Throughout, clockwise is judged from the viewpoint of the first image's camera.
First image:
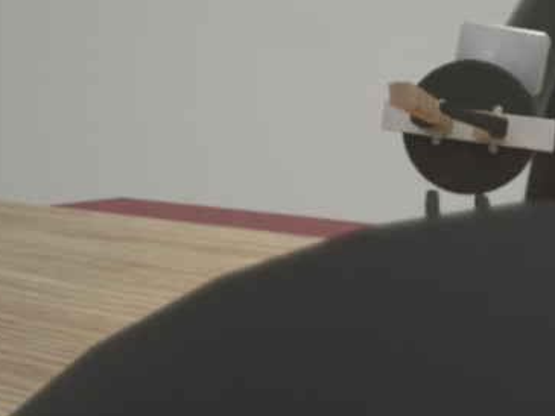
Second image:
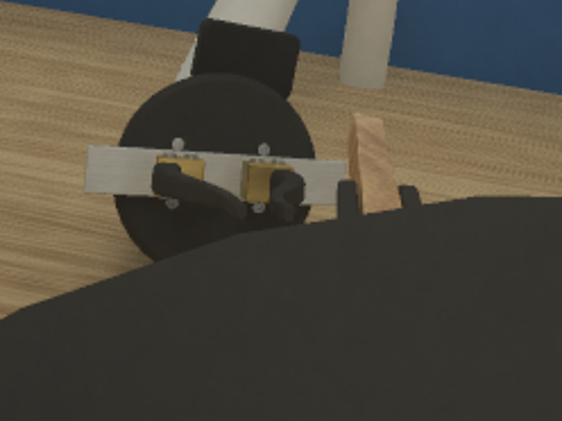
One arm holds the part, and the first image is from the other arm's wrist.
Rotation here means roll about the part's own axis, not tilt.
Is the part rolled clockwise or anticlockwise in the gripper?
anticlockwise
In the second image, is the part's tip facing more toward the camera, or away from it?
away
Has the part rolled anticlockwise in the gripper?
yes
